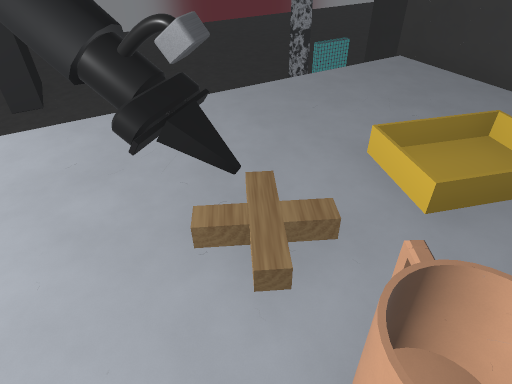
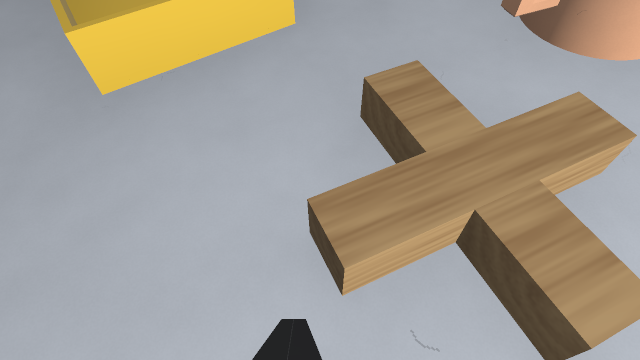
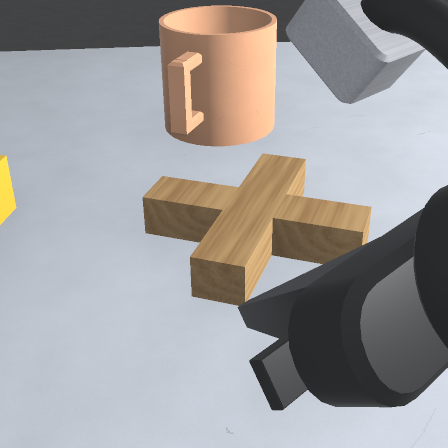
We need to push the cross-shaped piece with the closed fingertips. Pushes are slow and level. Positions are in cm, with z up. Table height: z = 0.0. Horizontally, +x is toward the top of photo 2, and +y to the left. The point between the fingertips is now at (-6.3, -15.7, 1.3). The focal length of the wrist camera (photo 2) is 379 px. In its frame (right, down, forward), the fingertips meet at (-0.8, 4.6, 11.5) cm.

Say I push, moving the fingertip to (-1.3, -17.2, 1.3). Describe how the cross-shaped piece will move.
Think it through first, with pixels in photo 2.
The push goes from (294, 330) to (337, 192).
In photo 2, it goes mostly up.
The center of mass is at (471, 184).
The push's line passes left of the center of mass.
Pushing up, left of the center of mass, turns it clockwise.
Answer: It slides, and turns clockwise by about 15° (seen from above).

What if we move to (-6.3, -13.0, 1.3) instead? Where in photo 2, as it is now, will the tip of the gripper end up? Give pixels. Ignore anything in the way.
(204, 330)

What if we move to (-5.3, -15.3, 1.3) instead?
(280, 298)

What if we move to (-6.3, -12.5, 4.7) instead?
(145, 290)

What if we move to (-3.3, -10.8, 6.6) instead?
(75, 137)
